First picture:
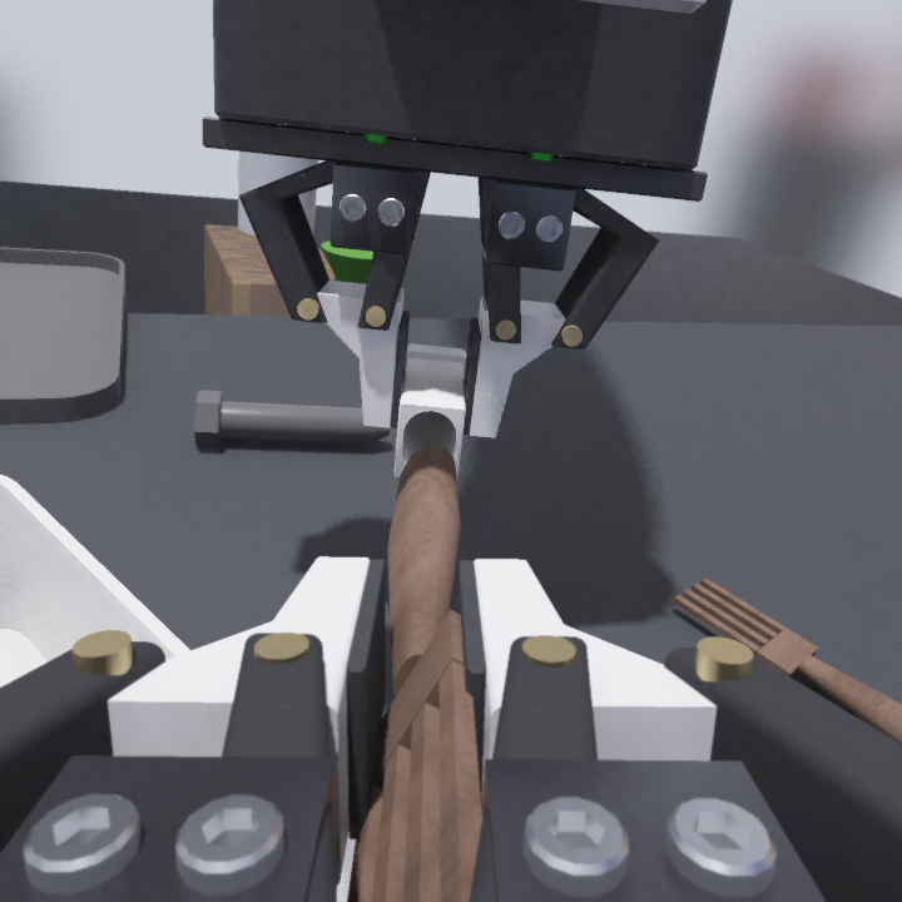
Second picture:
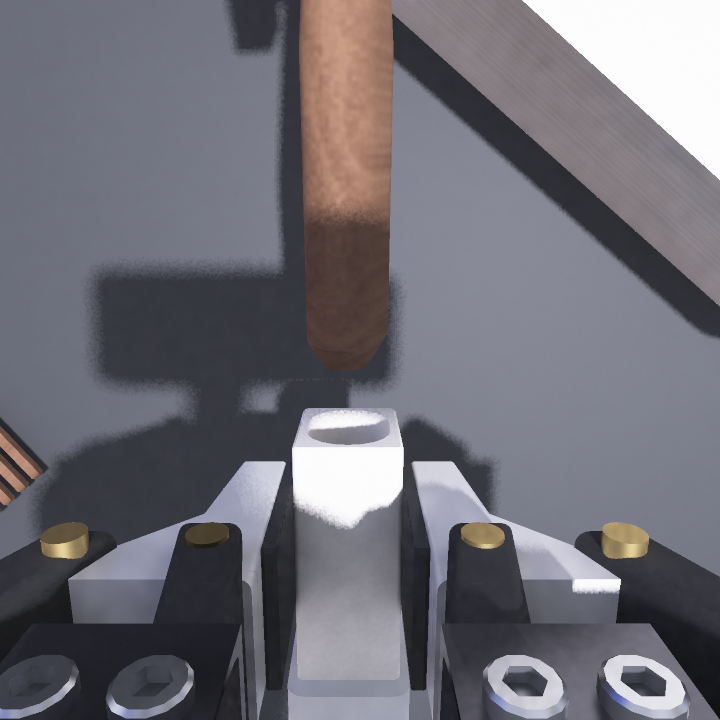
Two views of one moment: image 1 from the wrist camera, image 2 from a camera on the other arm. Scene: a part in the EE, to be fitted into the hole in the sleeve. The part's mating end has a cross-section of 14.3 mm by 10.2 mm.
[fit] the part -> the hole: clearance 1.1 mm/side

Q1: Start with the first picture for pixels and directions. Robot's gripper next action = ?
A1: Tilt the part's rear end 9° away from the camera, pivoting on its leading end. Roll it 24° counterclockwise, as seen from its rear end. Shift the part 2.1 mm toward the camera. Then slide it straight in.
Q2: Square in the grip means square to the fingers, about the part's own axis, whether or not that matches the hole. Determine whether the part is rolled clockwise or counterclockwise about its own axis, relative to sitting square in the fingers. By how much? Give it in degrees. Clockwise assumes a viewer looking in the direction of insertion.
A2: Clockwise, 29°
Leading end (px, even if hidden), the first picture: (427, 469)
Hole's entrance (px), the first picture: (429, 444)
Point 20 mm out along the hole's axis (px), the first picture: (426, 481)
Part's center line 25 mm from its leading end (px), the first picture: (425, 506)
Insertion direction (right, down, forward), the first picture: [0.00, -0.39, 0.92]
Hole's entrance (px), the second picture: (348, 425)
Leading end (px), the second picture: (348, 360)
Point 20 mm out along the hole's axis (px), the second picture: (348, 293)
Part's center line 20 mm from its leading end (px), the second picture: (347, 226)
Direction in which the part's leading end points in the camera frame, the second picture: [0.00, 0.94, 0.35]
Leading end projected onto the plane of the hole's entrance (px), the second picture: (348, 421)
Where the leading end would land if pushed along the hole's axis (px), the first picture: (428, 452)
